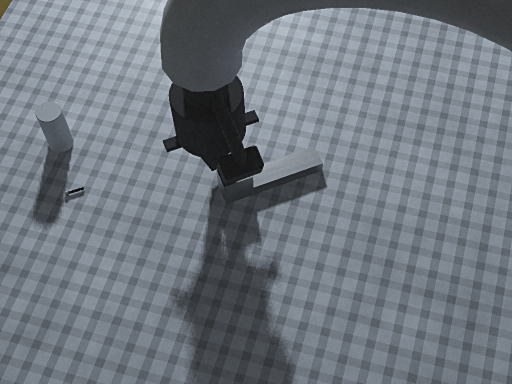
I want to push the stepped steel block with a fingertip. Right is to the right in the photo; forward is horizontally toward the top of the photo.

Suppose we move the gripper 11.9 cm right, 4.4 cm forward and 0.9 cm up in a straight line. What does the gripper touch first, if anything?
Nothing
